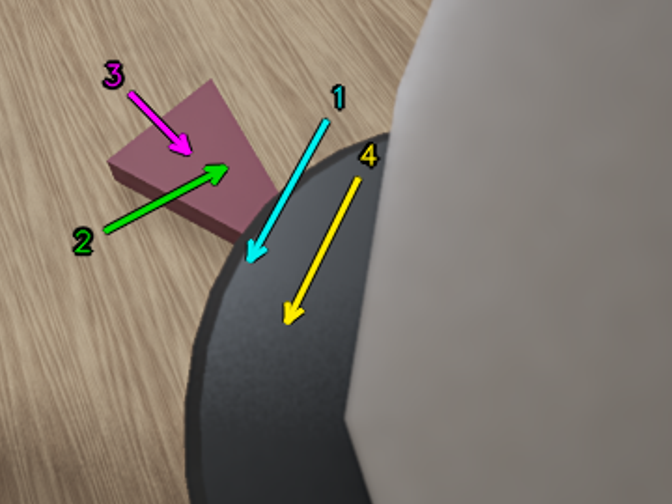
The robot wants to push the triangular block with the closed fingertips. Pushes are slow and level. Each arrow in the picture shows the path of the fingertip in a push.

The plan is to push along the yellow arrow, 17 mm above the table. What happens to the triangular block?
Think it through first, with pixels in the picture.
The push goes from (357, 179) to (287, 320).
In the picture, it goes mostly down.
The center of mass is at (212, 177). Projected to the push's height, it's at (212, 171).
The push's line passes right of the center of mass.
Pushing down, right of the center of mass, turns it clockwise.
Answer: It slides, and turns clockwise by about 20° (seen from above).
